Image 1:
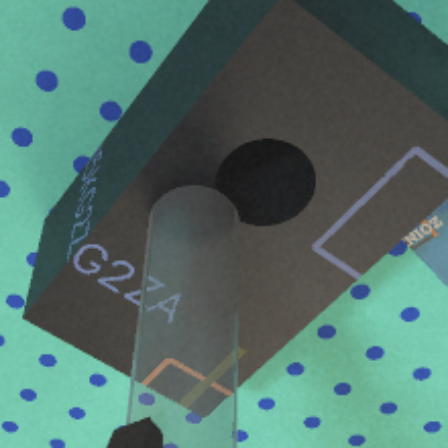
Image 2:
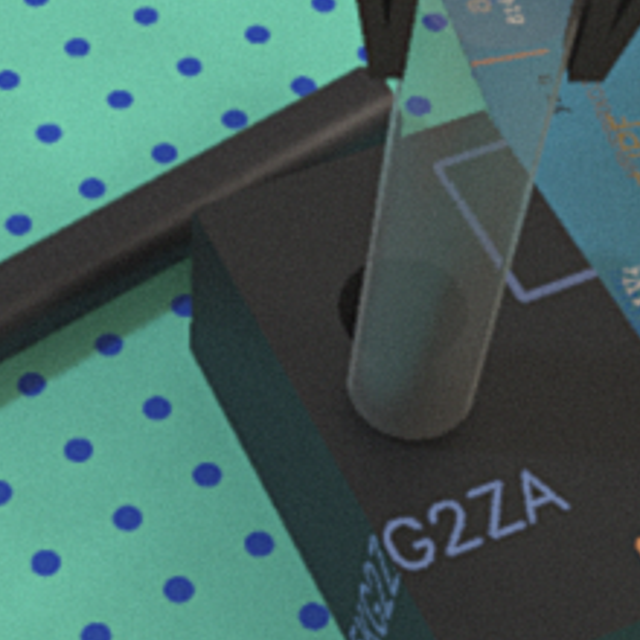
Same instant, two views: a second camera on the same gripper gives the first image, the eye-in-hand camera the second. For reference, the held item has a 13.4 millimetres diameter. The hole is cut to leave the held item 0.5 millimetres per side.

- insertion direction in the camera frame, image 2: [-0.01, 0.48, 0.88]
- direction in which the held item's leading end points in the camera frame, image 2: [-0.01, 0.48, 0.88]
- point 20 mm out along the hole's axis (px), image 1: (266, 269)
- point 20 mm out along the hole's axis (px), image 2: (426, 190)
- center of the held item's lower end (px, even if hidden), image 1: (194, 220)
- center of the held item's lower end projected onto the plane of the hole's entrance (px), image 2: (408, 396)
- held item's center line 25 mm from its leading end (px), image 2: (442, 244)
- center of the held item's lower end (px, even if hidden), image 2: (409, 391)

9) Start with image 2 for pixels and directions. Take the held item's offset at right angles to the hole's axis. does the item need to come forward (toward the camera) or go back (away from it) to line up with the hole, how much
back, 11.3 mm

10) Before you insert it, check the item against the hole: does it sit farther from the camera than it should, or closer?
Closer
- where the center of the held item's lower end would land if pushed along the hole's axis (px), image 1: (194, 216)
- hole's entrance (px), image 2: (403, 309)
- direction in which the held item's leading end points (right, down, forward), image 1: [0.07, -0.75, 0.66]
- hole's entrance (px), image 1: (265, 184)
